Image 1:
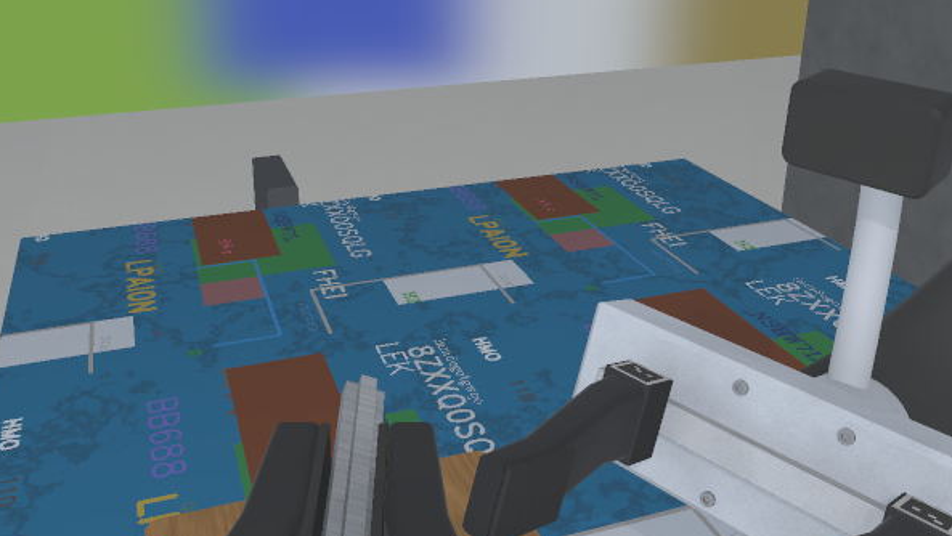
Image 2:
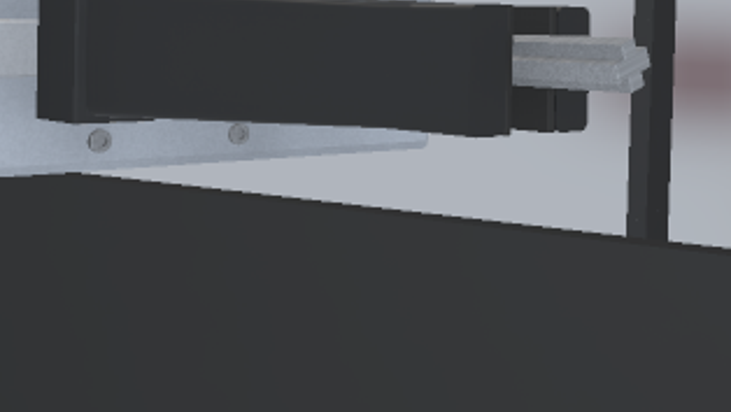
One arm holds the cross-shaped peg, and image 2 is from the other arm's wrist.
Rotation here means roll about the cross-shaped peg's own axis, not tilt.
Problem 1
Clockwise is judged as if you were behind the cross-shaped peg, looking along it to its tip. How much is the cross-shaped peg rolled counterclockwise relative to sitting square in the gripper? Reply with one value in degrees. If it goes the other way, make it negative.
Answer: -20
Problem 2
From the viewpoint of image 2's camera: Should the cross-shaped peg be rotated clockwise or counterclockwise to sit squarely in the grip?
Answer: Clockwise
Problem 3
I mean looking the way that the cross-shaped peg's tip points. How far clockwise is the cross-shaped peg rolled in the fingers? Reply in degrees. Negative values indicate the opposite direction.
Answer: 20
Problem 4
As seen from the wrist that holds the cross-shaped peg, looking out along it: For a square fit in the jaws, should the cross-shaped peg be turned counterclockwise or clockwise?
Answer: Counterclockwise
